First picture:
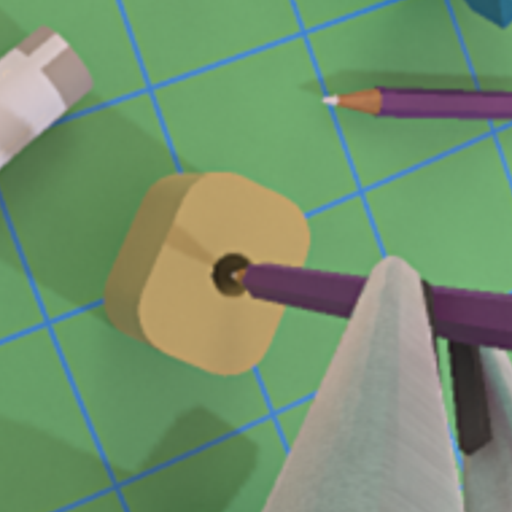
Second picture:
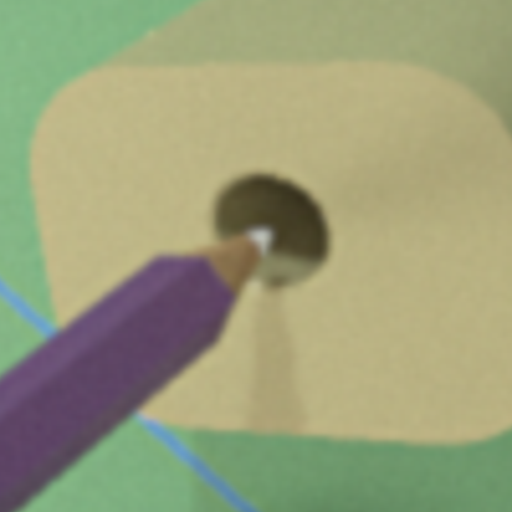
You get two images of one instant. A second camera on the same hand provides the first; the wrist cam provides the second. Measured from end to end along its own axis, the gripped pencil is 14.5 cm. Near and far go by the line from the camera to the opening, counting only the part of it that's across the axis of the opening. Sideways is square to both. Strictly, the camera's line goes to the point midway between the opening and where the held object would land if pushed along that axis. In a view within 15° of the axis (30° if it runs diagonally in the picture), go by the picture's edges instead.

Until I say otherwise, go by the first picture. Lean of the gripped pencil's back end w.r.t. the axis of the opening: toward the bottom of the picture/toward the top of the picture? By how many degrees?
0°
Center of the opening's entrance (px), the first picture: (233, 275)
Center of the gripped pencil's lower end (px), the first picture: (234, 275)
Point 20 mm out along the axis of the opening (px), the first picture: (268, 281)
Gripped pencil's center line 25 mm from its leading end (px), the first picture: (278, 283)
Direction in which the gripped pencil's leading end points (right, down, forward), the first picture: [-0.42, 0.18, 0.89]
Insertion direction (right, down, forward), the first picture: [-0.42, 0.18, 0.89]
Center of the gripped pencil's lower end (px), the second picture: (266, 234)
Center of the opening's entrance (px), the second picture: (269, 232)
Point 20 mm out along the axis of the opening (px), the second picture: (160, 320)
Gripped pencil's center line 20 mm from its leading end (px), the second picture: (157, 323)
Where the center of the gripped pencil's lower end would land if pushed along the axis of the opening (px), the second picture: (269, 232)
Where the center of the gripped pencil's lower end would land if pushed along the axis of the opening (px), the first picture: (233, 275)
